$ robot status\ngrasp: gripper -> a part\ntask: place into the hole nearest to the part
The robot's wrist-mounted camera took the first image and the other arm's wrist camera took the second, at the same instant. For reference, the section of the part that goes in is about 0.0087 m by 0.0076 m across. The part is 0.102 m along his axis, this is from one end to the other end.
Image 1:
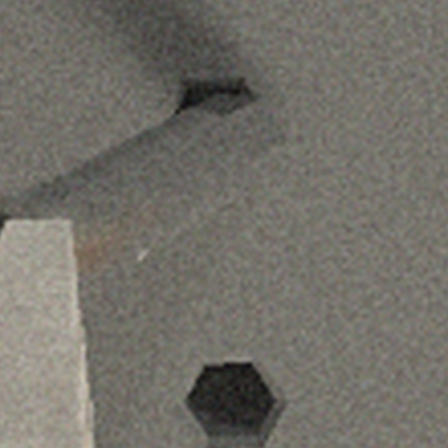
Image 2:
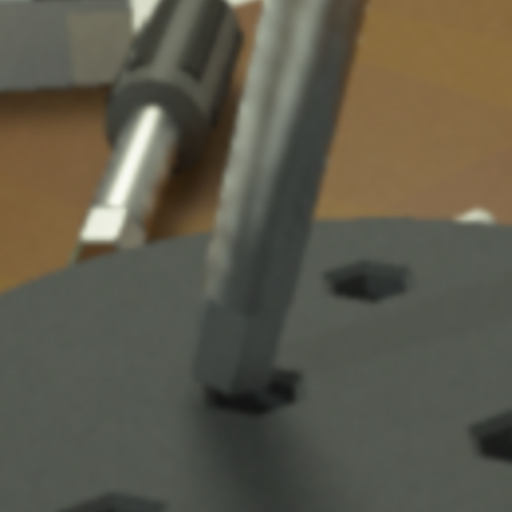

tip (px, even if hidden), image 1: (244, 134)
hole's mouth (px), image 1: (214, 131)
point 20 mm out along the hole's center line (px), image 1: (195, 189)
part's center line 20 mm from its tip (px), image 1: (154, 184)
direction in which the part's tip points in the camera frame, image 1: [0.24, -0.29, 0.93]
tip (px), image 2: (227, 372)
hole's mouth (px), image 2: (254, 389)
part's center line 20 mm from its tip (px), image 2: (268, 202)
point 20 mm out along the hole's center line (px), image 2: (240, 198)
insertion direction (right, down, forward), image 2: [-0.01, 0.85, 0.52]
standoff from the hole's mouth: 1.3 mm
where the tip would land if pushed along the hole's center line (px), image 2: (228, 384)
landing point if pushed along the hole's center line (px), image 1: (245, 131)

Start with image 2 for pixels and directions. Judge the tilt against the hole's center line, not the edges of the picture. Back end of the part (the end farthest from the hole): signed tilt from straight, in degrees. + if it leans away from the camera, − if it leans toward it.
-11°

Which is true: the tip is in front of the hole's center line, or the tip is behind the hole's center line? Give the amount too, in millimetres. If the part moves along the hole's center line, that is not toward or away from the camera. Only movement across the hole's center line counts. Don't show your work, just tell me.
1.4 mm behind

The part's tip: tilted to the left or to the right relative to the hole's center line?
left

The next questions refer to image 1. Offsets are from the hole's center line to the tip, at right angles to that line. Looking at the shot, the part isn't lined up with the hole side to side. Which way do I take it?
Left
